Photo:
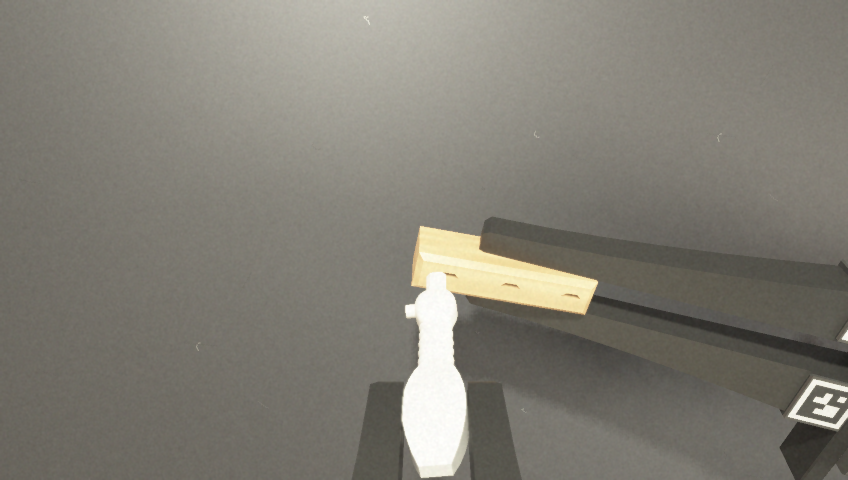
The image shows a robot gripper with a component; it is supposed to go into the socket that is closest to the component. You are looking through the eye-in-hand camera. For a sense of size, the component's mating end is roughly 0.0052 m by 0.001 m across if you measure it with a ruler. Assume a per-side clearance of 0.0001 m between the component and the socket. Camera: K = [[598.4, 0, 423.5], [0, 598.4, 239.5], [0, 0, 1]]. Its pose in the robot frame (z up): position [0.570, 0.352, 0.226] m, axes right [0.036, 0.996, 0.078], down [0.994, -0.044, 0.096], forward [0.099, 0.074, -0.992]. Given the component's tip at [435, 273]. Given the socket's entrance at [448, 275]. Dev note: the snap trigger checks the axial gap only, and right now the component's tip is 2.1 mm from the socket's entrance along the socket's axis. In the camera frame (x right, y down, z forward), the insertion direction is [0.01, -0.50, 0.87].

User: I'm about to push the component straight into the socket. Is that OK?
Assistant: Not yet. Roll the component 19° clockwise, as seen from its back end. Shift the component 3.5 mm right and 1.9 mm away from the camera. Then push it straight in.
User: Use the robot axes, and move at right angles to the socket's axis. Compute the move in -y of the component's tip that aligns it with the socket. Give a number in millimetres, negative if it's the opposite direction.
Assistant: -3.5
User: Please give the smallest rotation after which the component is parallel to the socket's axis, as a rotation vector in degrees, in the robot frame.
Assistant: [0, 0, 0]
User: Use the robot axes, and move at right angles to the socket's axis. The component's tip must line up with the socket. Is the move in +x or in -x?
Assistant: +x
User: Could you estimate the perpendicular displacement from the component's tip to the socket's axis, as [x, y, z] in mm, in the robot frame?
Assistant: [1.7, 3.5, -0.4]
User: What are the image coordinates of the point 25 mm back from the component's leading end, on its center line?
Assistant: [435, 333]
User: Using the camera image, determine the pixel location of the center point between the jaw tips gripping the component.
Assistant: [435, 396]
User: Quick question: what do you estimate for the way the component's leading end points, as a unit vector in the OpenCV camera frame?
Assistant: [0.02, -0.50, 0.86]
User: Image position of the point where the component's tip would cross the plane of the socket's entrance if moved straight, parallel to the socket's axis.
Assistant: [435, 269]
